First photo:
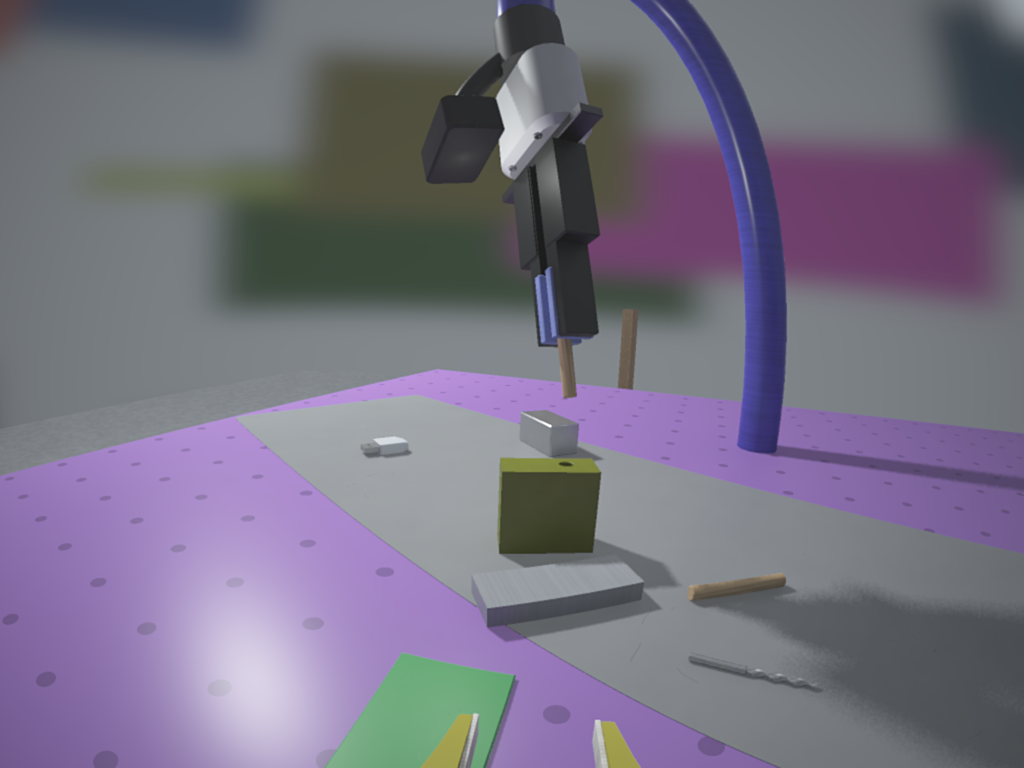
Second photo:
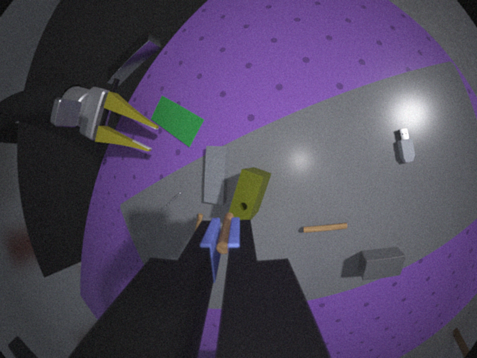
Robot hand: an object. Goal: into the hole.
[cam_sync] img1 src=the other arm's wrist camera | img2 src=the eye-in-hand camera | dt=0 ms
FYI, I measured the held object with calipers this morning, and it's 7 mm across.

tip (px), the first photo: (570, 397)
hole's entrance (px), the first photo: (566, 464)
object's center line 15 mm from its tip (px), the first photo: (567, 367)
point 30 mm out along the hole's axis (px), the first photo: (570, 405)
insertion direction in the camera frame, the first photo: [-0.04, 0.99, 0.17]
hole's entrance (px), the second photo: (243, 206)
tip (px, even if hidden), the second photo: (229, 216)
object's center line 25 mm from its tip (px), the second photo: (226, 229)
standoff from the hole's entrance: 3.42 cm
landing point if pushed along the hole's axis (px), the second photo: (243, 205)
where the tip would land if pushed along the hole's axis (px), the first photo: (565, 464)
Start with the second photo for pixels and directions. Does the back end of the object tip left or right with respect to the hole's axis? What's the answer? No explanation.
right
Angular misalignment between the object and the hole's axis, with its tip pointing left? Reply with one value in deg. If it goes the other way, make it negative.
+19
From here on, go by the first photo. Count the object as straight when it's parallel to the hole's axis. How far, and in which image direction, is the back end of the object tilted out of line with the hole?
9° to the left
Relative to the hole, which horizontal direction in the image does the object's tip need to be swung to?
Left
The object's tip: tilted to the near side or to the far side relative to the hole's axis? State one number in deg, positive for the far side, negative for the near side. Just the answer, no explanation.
-17
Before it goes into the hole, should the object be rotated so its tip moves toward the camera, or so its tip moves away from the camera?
It should be rotated so its tip moves away from the camera.
